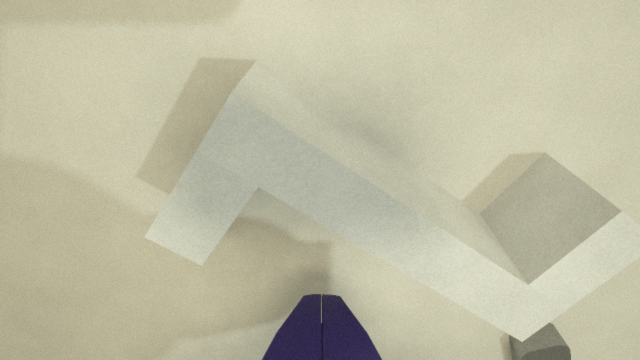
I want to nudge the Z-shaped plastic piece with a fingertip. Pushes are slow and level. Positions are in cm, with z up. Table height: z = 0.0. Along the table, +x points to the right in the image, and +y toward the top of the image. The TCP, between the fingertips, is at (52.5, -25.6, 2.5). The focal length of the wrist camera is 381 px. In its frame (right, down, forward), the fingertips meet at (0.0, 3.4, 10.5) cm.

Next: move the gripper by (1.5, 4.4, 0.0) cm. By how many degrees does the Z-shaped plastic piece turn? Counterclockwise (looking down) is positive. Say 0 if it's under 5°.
-24

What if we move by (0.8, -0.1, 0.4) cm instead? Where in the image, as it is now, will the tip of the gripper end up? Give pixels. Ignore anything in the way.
(353, 315)

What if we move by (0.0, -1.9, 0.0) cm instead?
(321, 349)

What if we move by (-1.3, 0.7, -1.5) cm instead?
(278, 247)
